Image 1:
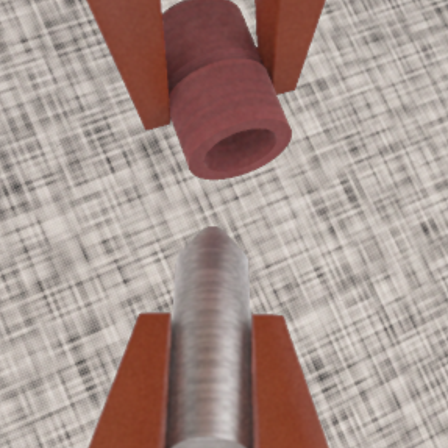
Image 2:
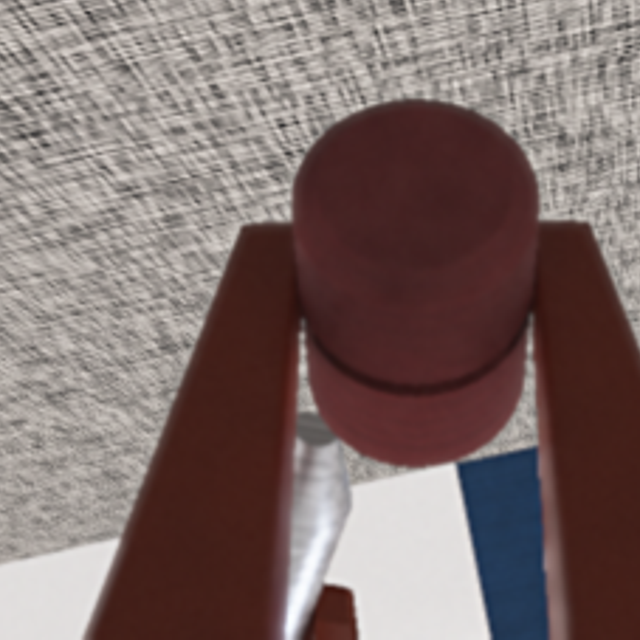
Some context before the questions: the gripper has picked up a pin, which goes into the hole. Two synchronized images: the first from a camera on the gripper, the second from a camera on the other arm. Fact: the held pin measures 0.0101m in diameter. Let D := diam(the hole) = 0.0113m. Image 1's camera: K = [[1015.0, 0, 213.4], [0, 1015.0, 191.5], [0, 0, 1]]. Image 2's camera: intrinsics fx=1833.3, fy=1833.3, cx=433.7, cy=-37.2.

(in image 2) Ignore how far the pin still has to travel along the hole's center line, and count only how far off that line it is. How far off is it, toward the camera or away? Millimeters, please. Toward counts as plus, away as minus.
-1 mm
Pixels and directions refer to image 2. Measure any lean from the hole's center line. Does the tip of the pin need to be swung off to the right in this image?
No.
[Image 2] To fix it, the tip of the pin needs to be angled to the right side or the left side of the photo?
It needs to be angled to the left side.
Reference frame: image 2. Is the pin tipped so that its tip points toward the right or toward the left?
Its tip points toward the right.
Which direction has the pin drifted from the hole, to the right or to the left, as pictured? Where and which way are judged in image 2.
It has drifted to the left.
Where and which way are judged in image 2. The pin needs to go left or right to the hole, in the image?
Right
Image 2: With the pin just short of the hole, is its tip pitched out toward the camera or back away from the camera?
Back away from the camera
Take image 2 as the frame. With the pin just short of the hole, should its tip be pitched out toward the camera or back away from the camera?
Out toward the camera
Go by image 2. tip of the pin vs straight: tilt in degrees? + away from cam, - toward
+23°
